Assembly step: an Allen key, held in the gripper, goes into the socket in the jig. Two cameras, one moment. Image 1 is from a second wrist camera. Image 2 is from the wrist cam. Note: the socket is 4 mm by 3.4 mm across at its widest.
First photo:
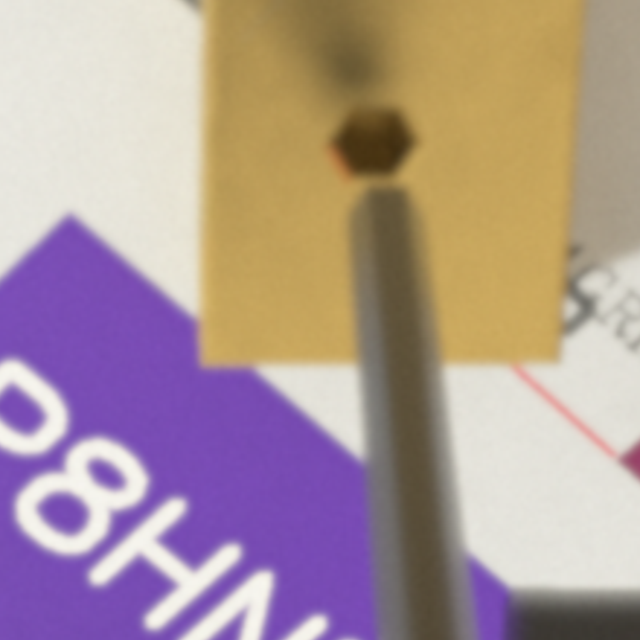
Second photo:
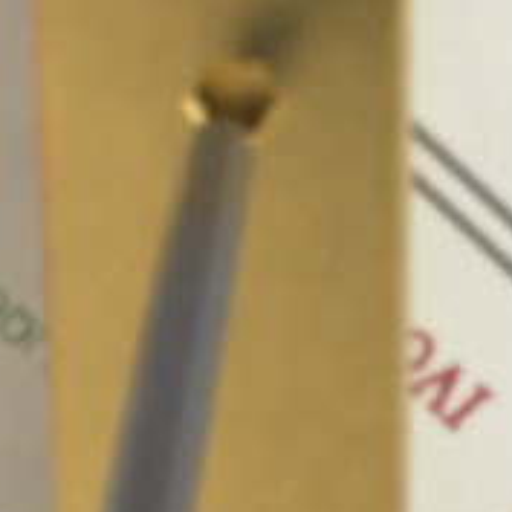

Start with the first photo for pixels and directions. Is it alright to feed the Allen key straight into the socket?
Not yet. Tilt the Allen key's rear end 3° farther from the camera, pivoting on its tip. Then guide it straight in.
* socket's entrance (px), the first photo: (375, 147)
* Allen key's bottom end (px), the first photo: (385, 214)
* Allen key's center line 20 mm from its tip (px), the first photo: (405, 413)
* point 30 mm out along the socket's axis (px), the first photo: (429, 475)
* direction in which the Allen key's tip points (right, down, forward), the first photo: [0.05, -0.45, 0.89]
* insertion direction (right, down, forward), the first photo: [0.01, -0.50, 0.87]
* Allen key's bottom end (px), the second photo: (217, 150)
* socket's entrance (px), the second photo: (233, 102)
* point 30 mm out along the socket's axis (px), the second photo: (151, 351)
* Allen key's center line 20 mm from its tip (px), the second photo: (180, 344)
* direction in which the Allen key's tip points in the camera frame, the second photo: [0.05, -0.45, 0.89]
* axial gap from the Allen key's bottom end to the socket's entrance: 6.9 mm
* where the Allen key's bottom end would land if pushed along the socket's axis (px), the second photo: (234, 101)
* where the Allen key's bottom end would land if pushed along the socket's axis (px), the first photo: (374, 148)
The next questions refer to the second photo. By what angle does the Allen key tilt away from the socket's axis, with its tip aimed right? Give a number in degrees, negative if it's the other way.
-3
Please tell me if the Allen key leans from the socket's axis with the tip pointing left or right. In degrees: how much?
3° left
